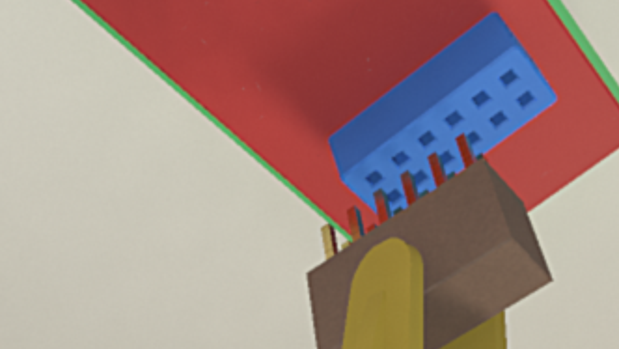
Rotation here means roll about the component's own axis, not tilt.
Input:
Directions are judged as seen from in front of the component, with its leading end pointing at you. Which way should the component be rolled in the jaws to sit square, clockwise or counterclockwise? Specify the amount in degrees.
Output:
12° clockwise
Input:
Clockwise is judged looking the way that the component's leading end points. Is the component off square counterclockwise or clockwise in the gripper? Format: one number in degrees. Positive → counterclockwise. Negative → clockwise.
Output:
-12
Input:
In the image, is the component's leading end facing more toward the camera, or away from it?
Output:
away
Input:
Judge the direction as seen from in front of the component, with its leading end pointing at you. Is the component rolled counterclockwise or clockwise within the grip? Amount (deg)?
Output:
12° counterclockwise
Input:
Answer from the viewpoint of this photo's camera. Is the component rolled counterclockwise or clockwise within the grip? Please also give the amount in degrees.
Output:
12° clockwise
